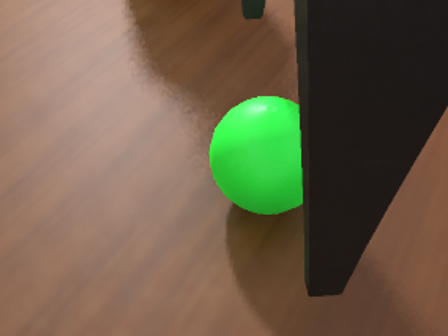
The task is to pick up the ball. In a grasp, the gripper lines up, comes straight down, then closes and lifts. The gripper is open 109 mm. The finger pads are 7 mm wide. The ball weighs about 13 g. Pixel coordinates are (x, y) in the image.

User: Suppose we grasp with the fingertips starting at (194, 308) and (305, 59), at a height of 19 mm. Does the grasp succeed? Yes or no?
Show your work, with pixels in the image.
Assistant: Way in: clear.
The fingers overlap it by 15 mm from their tips.
Width at the pads: 33 mm
Once gripped, the pads press on it about 10° from head-on.
Weight: about 13 g
Center of mass: (267, 155), 1 mm horizontally from the middle of where it's gripped
The pads can hold that.
Answer: Yes
